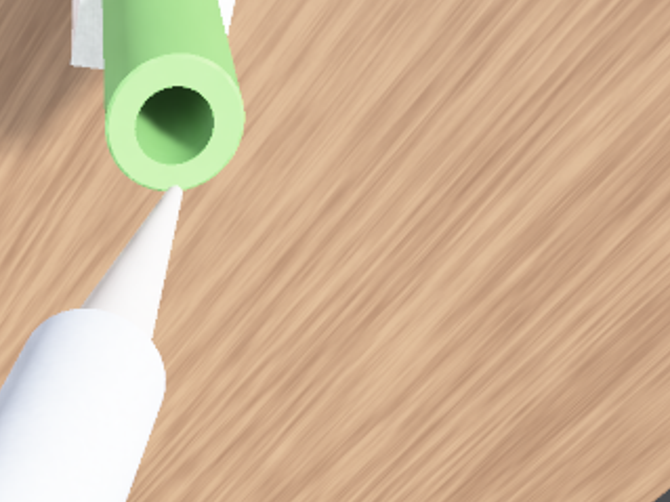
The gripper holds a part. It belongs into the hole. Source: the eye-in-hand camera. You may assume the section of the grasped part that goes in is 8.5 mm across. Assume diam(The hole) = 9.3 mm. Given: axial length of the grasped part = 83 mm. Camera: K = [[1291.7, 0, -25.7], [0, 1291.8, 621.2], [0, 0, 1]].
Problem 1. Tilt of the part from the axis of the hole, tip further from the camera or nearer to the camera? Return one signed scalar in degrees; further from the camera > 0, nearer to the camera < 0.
3
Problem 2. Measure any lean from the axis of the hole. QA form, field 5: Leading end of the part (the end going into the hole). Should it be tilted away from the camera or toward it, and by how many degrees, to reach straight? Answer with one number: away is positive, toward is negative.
-3°
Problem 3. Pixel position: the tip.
(174, 193)
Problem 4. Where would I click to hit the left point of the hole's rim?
(135, 133)
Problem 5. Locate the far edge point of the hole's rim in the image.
(178, 164)
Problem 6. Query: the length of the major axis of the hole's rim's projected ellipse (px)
82
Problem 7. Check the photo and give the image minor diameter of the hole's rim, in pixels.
75
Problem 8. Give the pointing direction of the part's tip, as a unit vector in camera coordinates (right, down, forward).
[0.29, -0.63, 0.72]
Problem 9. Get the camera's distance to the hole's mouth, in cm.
16.5 cm
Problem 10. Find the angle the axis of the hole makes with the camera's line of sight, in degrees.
21
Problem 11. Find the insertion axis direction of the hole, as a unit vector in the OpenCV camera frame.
[0.07, -0.66, 0.75]
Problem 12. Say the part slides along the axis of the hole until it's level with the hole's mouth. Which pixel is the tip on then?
(167, 127)
